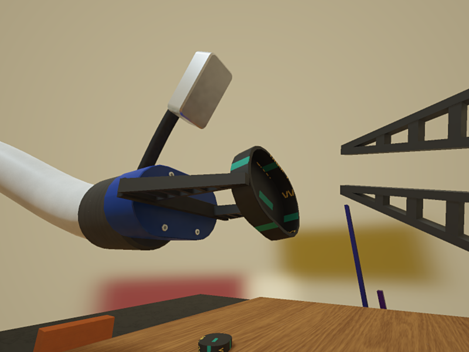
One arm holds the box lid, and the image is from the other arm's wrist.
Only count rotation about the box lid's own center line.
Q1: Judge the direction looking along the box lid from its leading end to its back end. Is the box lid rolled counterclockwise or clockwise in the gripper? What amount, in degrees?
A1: 24° clockwise
